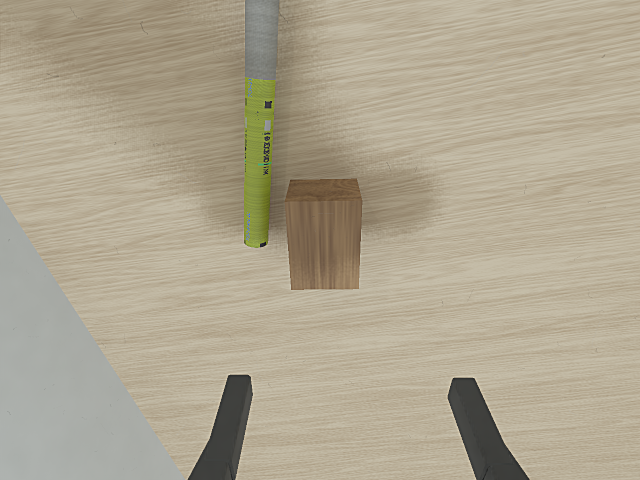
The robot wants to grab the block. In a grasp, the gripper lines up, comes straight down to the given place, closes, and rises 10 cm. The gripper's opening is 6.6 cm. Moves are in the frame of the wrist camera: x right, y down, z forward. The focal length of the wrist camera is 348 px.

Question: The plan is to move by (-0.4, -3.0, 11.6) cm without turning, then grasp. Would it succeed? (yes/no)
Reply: yes

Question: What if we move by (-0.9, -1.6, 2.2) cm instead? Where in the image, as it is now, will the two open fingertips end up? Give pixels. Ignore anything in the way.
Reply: (240, 322) and (405, 324)
